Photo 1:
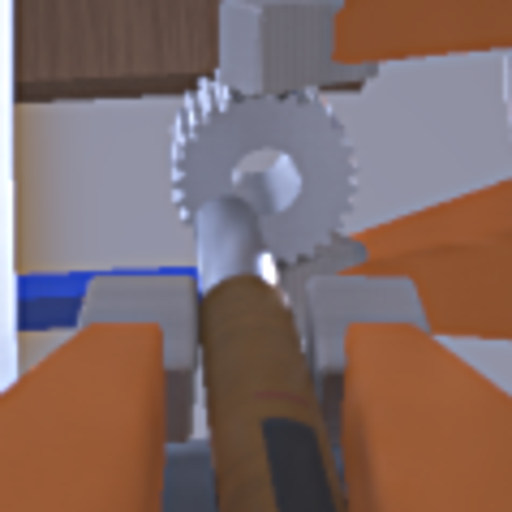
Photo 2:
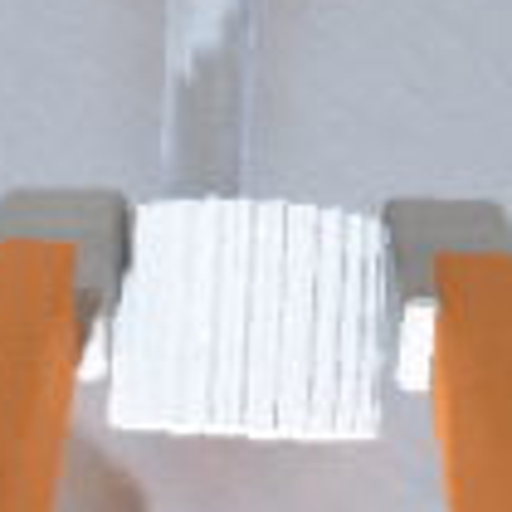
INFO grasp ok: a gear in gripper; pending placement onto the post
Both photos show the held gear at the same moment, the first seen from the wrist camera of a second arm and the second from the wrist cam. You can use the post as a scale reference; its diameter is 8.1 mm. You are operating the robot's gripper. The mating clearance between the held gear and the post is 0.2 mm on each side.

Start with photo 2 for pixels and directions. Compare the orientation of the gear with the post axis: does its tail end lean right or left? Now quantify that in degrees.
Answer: 1 deg left

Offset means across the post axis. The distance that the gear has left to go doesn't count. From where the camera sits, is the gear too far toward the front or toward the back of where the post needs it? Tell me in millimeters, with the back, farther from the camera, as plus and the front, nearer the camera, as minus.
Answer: -5 mm

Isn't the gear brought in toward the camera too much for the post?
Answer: Yes

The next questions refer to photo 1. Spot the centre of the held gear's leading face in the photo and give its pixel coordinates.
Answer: [266, 182]

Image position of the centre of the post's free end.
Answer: [226, 226]

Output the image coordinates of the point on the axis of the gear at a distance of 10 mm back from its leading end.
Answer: [259, 160]

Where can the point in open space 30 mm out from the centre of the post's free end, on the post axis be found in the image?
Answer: [212, 156]

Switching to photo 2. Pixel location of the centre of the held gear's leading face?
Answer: [255, 225]

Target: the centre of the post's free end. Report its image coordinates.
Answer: [203, 199]

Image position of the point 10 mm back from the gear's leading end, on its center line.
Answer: [249, 338]

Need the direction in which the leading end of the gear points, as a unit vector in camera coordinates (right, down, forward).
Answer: [0.06, -0.99, 0.10]

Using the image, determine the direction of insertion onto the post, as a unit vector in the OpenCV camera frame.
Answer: [0.04, -0.99, 0.10]

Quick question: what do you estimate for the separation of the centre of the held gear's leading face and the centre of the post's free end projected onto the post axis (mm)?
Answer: 3

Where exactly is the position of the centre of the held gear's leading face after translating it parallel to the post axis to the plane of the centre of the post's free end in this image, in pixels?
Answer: [256, 189]

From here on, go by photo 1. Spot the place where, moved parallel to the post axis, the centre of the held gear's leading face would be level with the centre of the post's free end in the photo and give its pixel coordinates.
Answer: [269, 190]

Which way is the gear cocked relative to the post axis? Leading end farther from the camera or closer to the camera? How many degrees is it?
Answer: 1 deg closer

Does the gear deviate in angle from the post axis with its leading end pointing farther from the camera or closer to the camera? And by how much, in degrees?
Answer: 1 deg closer

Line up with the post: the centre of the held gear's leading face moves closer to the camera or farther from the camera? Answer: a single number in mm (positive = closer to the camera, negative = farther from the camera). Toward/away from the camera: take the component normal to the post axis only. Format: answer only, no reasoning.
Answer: -3

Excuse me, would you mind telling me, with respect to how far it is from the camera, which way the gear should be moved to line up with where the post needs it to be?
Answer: Farther from the camera
